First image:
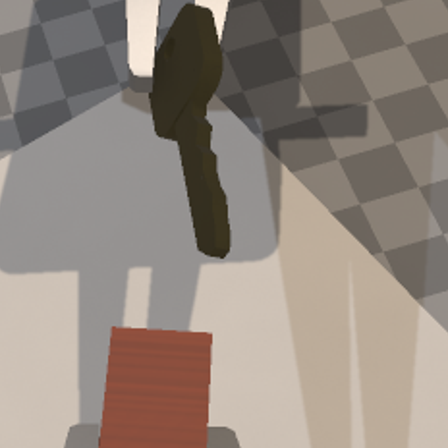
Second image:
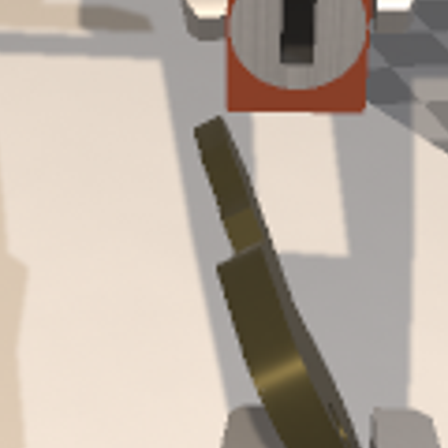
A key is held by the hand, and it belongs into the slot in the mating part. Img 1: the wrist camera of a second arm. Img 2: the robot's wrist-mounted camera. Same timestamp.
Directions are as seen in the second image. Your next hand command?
Swing the key's back end 11° left, pivoting on its tip. Turn it 24° clockwise, as seen from its back end. Move the key 7.7 mm right. Then push it straight in.
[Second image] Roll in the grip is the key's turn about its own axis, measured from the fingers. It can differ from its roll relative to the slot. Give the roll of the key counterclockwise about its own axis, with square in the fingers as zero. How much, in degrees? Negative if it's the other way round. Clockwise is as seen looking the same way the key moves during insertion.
24
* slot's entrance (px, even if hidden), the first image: [160, 365]
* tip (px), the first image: [219, 253]
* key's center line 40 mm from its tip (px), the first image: [182, 69]
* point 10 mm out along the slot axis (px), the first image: [164, 308]
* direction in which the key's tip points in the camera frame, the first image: [0.11, 0.87, -0.49]
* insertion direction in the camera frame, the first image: [-0.09, 0.87, -0.48]
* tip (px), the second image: [212, 130]
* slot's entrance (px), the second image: [298, 27]
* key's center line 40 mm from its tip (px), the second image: [304, 400]
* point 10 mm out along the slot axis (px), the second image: [298, 77]
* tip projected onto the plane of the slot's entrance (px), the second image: [218, 23]
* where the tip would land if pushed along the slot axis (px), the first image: [213, 368]
